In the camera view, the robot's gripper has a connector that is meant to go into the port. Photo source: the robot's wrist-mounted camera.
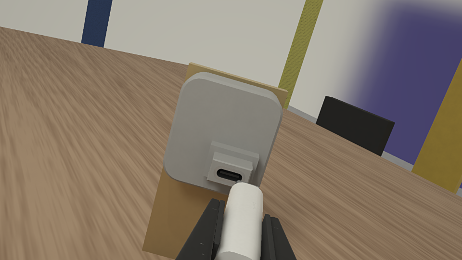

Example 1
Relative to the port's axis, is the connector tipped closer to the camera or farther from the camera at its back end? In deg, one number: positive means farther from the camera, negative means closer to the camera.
-0.7
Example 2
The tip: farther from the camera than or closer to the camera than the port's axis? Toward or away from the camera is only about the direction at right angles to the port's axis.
Farther
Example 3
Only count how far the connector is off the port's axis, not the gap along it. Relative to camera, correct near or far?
Near
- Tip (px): (247, 186)
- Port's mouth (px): (229, 175)
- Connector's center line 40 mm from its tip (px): (236, 256)
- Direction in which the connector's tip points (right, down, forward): [0.10, -0.24, 0.97]
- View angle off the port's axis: 22.0°
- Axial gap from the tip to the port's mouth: 5.4 mm
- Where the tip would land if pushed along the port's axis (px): (247, 180)
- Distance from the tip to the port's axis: 6.4 mm
